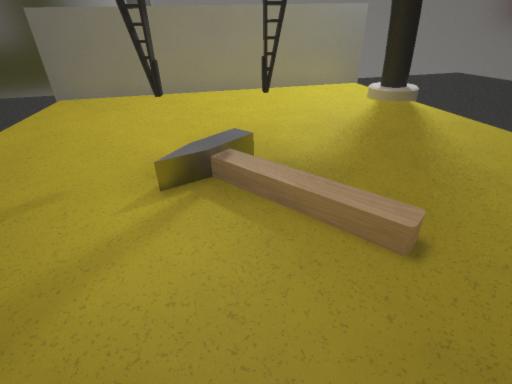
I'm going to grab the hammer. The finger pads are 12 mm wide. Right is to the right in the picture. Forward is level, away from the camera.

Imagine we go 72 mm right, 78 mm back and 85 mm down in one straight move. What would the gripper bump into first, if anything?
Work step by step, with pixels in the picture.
Path of the gripper's tip: (212, 93) to (288, 204)
Height above the table: 65 mm to -19 mm
After 61 mm, a finger hits the hammer at (192, 142).
Answer: The hammer
